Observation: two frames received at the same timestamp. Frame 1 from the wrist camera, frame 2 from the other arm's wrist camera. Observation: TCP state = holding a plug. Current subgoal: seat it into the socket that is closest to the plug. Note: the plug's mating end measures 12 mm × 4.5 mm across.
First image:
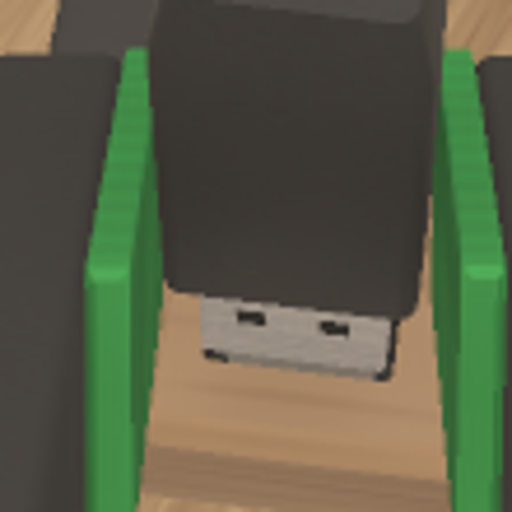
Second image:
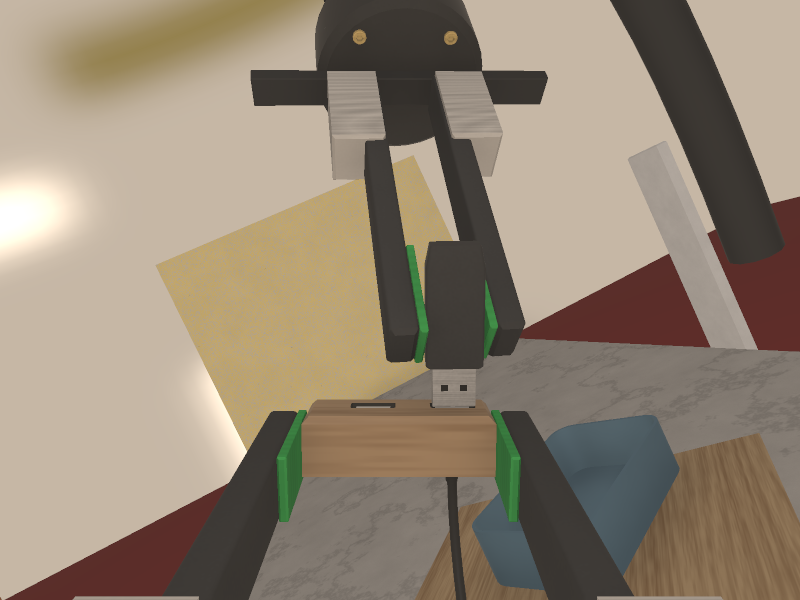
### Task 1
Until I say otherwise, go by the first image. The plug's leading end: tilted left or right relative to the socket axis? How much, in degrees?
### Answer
left, 3°
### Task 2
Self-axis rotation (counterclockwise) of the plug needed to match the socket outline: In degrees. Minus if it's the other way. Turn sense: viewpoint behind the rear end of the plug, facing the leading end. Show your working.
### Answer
Across its leading end, its midline runs from (206, 318) to (389, 341)
Matched to the socket, that would run from (206, 318) to (389, 341)
So it's rolled about 0°
Final answer: 0
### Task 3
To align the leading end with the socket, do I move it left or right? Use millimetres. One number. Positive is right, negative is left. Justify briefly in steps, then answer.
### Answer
Leading end at (297, 329), socket at (301, 332)
Gap along the axis ≈ 0.5 mm
Pushed straight in, it lands at (298, 331)
Its miss has a component of 3.3 px left
Scale that way ≈ 15.34 px/mm
Offset = 3.3 / 15.34 = 0.2 mm
Final answer: 0.2
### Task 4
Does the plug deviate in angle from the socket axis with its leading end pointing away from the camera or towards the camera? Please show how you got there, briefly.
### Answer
Leading end at (297, 329)
30 mm back along its center line: (299, 97)
If it were straight, that would be at (279, 172)
The difference has a component of 73.9 px away from the camera
At about 16.93 px/mm, that's 73.9 / 16.93 = 4.4 mm
Its rear end leans asin(4.4 / 30) = 8° that way, so its leading end points towards the camera
Final answer: towards
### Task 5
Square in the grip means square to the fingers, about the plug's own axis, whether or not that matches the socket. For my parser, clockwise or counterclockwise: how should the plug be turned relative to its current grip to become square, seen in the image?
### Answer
counterclockwise
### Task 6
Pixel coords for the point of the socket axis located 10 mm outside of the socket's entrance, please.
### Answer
(296, 285)
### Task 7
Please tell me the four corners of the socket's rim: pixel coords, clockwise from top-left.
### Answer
(212, 283), (401, 306), (391, 382), (200, 359)
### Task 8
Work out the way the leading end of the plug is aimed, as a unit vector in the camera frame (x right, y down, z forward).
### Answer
[-0.04, 0.64, 0.77]
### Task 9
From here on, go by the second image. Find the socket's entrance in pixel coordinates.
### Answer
(452, 405)
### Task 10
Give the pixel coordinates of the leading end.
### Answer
(453, 403)
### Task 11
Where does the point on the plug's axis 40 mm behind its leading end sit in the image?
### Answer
(454, 264)
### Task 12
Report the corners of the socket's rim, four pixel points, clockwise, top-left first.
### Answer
(429, 402), (473, 402), (475, 407), (430, 407)
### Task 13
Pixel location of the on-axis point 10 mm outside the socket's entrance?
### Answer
(452, 370)
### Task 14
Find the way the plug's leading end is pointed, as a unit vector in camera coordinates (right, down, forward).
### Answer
[0.01, 0.97, 0.26]
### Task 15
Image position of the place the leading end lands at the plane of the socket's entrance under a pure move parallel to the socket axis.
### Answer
(453, 405)
